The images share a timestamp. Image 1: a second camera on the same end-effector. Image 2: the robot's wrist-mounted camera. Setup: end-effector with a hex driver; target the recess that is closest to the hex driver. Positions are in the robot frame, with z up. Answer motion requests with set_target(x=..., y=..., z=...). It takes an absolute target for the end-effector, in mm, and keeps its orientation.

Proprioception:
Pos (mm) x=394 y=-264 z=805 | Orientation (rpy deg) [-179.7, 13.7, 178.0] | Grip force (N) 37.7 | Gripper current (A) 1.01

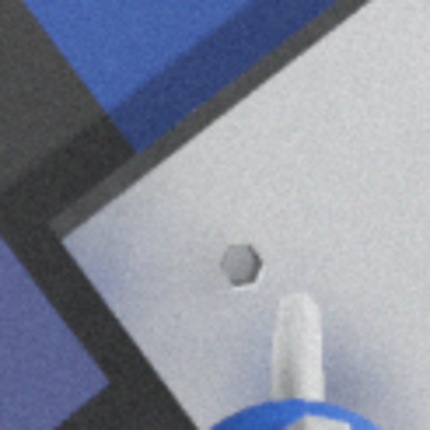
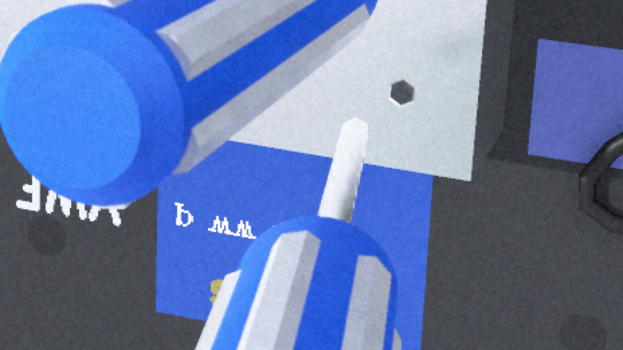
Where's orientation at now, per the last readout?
[-179.7, 13.7, 178.0]

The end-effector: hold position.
set_target(x=394, y=-264, z=805)
